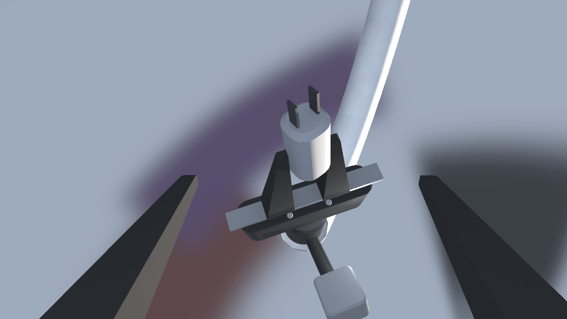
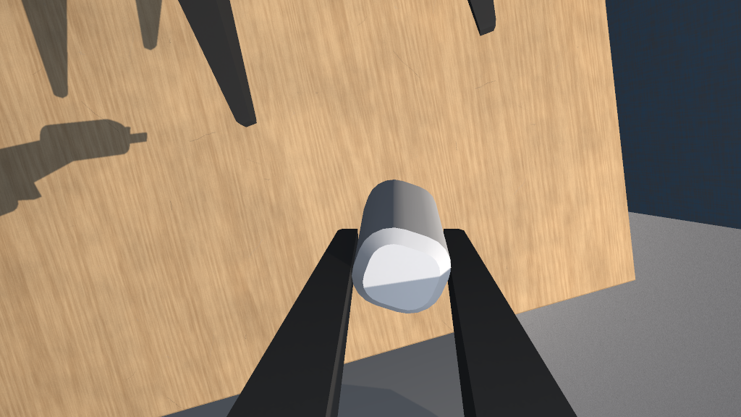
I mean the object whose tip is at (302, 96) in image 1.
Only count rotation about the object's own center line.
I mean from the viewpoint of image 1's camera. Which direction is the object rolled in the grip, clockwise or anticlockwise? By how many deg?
20 degrees anticlockwise
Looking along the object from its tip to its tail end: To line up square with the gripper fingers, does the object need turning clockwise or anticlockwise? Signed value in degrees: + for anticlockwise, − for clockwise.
-20
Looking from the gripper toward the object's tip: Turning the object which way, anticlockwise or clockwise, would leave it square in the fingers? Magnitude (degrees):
20 degrees anticlockwise
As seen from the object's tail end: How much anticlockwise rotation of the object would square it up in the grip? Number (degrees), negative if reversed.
+20
